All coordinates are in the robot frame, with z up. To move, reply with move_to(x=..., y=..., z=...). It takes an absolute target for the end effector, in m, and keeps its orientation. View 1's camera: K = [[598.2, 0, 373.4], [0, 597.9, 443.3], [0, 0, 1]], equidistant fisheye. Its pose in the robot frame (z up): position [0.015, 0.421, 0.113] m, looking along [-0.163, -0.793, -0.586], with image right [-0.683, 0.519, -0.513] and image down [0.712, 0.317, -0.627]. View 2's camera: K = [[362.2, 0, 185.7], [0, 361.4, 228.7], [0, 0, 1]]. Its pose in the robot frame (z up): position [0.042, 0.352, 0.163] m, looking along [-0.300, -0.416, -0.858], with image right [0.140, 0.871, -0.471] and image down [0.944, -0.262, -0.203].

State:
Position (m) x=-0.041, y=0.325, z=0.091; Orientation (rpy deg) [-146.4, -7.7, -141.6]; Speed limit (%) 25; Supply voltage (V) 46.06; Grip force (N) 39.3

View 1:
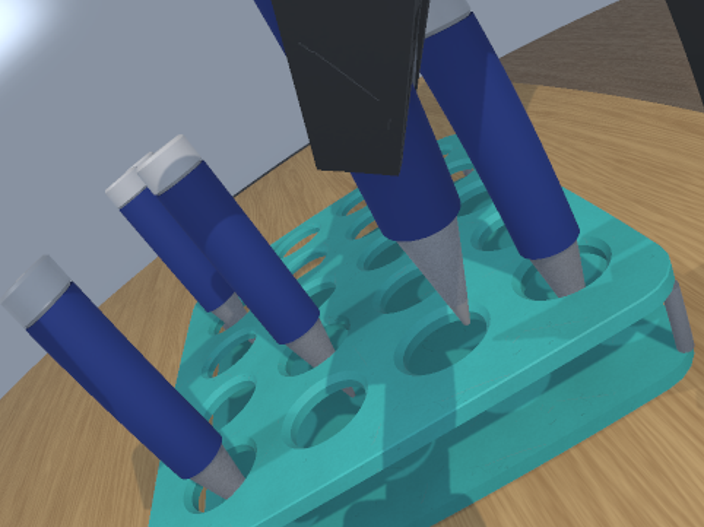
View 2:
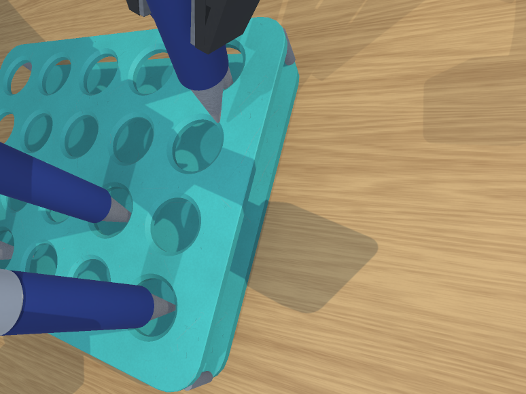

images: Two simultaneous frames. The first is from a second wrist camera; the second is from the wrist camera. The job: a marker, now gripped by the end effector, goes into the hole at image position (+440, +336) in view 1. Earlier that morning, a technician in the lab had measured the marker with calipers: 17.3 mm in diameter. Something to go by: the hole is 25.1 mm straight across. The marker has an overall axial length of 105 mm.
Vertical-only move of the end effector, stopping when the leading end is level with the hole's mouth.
move_to(x=-0.041, y=0.325, z=0.083)
